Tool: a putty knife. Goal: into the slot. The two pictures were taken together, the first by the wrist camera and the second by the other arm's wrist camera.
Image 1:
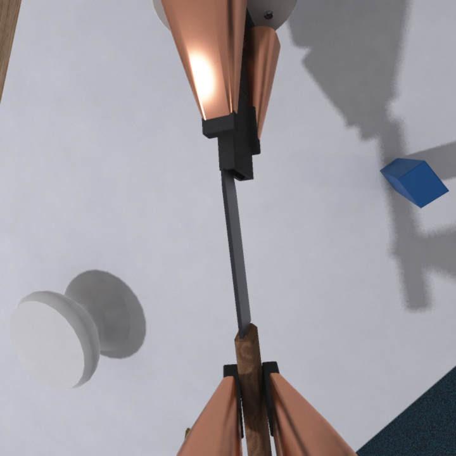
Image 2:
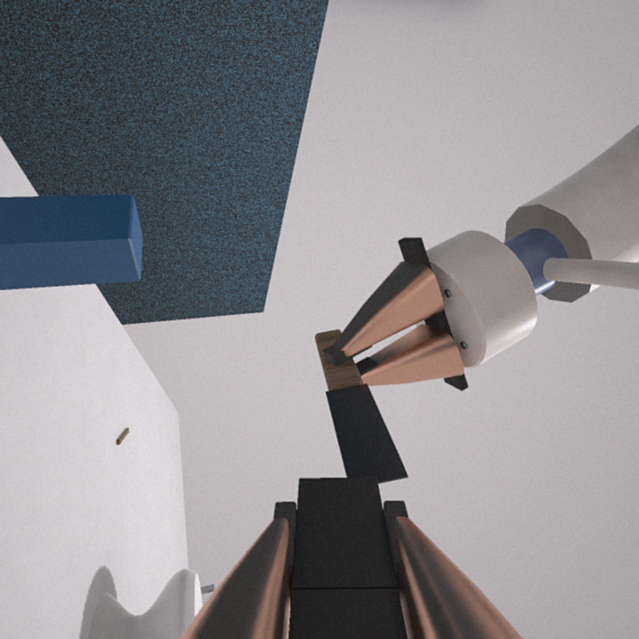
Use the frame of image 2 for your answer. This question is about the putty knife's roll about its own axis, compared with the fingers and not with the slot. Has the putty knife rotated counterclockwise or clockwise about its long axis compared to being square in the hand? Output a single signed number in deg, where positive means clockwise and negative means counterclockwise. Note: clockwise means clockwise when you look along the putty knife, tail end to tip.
-12
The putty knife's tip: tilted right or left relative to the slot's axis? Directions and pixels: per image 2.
right
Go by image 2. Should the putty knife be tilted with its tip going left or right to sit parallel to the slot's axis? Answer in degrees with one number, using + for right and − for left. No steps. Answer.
-6
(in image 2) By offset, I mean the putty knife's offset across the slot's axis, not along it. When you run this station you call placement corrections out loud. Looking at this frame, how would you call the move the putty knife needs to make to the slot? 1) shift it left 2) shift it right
1
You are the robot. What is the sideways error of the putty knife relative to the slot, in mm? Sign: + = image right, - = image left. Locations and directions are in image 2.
+15.1 mm
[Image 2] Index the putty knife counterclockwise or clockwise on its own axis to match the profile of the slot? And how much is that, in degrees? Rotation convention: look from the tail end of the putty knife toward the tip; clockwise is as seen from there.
counterclockwise, 8°
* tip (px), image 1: [227, 171]
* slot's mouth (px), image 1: [237, 175]
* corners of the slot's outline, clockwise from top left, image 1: [224, 170], [233, 168], [249, 179], [241, 180]
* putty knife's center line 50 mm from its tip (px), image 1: [240, 282]
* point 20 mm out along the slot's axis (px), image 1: [240, 215]
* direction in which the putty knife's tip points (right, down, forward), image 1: [-0.12, -0.99, -0.03]
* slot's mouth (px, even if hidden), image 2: [338, 486]
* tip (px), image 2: [379, 482]
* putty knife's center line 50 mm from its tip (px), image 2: [353, 410]
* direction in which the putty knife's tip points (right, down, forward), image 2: [0.11, 0.34, -0.94]
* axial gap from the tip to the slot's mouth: 1.4 mm
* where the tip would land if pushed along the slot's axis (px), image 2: [379, 485]
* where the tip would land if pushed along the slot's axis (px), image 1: [227, 168]
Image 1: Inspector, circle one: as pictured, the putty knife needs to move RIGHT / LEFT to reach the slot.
Right
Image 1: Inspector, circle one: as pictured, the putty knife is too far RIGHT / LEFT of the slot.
Left
